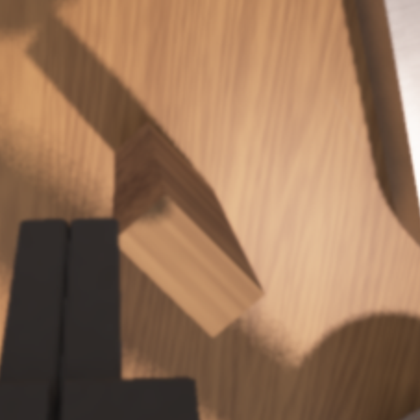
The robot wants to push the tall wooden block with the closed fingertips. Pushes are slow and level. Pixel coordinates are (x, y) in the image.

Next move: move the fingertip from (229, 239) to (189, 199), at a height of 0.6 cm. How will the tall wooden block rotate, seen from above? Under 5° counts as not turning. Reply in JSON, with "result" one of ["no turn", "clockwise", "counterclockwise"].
{"result": "no turn"}
